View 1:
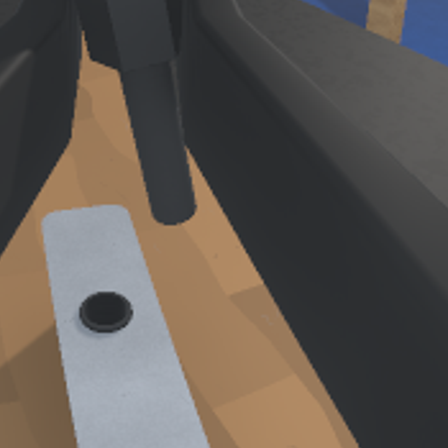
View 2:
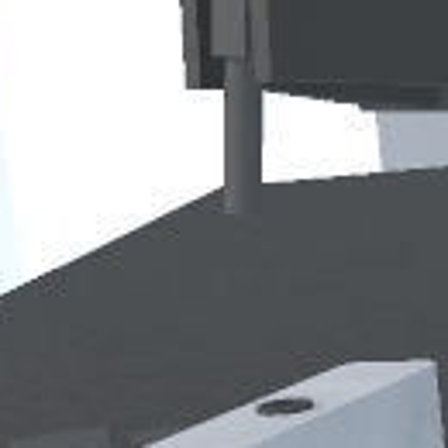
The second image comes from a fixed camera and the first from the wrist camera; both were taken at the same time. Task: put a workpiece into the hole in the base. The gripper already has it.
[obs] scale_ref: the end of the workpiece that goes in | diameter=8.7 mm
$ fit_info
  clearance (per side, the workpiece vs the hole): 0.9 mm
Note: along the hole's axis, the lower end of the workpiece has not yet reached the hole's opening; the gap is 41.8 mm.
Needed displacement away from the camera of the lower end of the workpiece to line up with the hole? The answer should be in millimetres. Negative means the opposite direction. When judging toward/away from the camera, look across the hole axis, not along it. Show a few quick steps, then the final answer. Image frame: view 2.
View 2: leading end at (242, 210), hole at (284, 403)
View 1: leading end at (174, 209), hole at (105, 309)
Let g be the gap along the axis, d the offset away from view 2's camera, and s the offset to the right in view 2
s ≈ -4.1 mm
In view 2 it looks 44.3 mm out along the axis: 0.98 g + 0.18 d = 44.3
In view 1 it looks 18.2 mm out along the axis: 0.64 g - 0.6 d - 0.48 s = 18.2
Solving: g = 42.0 mm, d = 17.7 mm
So: -17.7
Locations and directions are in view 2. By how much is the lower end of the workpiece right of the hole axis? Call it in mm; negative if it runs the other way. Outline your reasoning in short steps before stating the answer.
Leading end at (242, 210), hole at (284, 403)
Gap along the axis ≈ 41.8 mm
Pushed straight in, it lands at (264, 392)
Its miss has a component of 18.1 px left
Scale that way ≈ 4.41 px/mm
Offset = 18.1 / 4.41 = 4.1 mm
So: -4.1
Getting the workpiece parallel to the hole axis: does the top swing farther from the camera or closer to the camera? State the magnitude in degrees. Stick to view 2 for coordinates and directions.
Farther, 7°
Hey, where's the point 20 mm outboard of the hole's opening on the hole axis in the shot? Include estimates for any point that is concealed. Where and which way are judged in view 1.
(101, 253)
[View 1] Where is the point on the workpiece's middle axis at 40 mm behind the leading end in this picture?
(134, 22)
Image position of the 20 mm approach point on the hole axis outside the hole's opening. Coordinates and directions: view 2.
(273, 315)
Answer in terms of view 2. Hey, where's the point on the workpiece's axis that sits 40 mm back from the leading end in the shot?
(244, 32)
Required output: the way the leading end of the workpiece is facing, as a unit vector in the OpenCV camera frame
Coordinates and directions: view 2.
[-0.03, 0.94, 0.34]
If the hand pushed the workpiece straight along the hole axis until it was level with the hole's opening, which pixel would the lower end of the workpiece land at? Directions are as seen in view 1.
(169, 339)
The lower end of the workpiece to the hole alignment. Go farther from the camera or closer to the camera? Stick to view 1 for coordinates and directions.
Farther
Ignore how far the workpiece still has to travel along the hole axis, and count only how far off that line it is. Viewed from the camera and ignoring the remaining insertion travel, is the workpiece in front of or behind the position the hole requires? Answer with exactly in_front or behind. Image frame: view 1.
in_front
